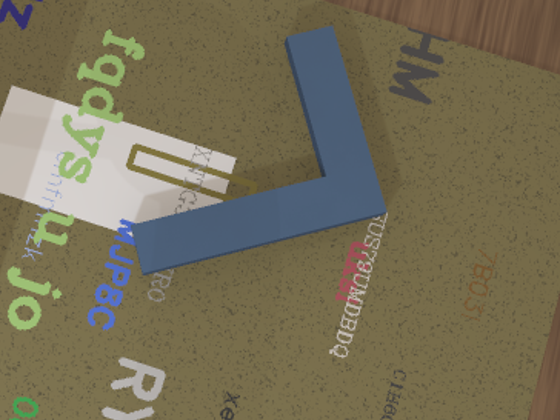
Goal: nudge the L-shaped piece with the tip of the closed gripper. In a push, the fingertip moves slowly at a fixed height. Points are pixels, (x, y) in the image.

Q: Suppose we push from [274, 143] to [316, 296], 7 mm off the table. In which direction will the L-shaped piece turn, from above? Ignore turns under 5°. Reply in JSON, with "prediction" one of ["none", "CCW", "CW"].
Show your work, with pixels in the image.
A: In the image, it goes mostly down.
The center of mass is at [284, 175].
The push's line passes through the center of mass.
Pushing down, through the center of mass, slides it with almost no turn.
Answer: {"prediction": "none"}
